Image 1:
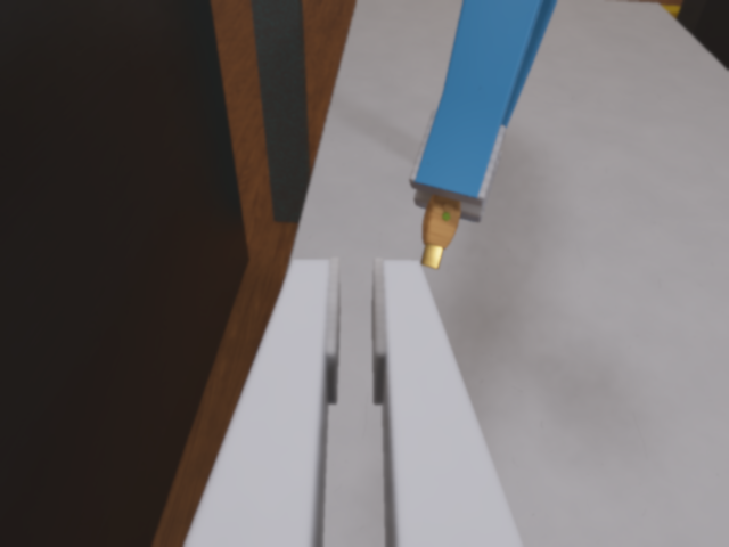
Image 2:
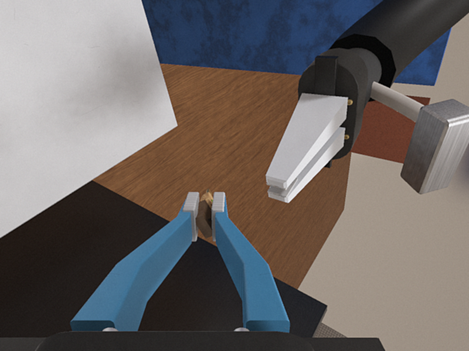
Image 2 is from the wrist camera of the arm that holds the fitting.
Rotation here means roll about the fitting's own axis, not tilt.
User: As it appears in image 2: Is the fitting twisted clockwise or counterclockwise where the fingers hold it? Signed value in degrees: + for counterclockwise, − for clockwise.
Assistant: 26.6

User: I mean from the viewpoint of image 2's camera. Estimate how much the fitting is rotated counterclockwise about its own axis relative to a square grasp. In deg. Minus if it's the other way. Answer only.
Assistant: 26.6

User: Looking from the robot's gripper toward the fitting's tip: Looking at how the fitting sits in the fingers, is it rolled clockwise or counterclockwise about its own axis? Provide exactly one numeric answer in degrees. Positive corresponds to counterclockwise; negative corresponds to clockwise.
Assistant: 26.6

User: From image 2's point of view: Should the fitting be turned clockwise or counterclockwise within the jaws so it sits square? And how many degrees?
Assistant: Clockwise, 26.6°
